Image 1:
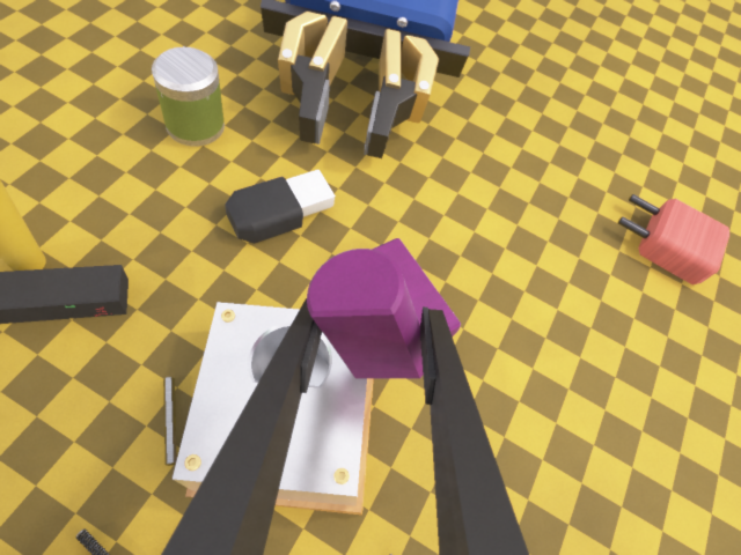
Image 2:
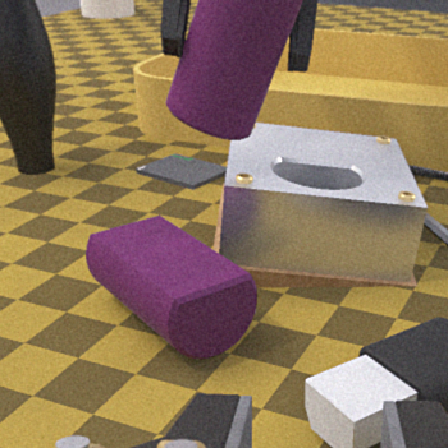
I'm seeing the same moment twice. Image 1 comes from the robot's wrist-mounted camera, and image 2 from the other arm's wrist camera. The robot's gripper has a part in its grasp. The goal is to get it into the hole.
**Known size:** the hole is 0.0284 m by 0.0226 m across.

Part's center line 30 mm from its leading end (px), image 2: [242, 24]
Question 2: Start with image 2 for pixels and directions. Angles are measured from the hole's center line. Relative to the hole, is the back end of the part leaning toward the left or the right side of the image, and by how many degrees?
Toward the right side, 15 degrees
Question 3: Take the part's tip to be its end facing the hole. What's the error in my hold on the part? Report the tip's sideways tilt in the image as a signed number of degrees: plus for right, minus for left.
-15°
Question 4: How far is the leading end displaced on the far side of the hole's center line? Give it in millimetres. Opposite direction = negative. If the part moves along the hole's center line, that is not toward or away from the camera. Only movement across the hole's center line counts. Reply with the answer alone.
-0.4
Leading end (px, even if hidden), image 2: [207, 120]
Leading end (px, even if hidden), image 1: [389, 358]
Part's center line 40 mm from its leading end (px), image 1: [361, 303]
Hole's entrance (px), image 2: [318, 171]
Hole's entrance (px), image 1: [290, 360]
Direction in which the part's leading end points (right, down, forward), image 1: [0.23, 0.51, 0.83]
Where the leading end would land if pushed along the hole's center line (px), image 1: [387, 370]
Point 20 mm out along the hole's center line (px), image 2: [327, 108]
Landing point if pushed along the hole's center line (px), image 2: [205, 157]
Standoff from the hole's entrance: 11.7 mm
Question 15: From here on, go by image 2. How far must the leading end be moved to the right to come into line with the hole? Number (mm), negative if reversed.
35.4
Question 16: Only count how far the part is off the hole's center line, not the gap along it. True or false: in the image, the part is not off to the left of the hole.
False
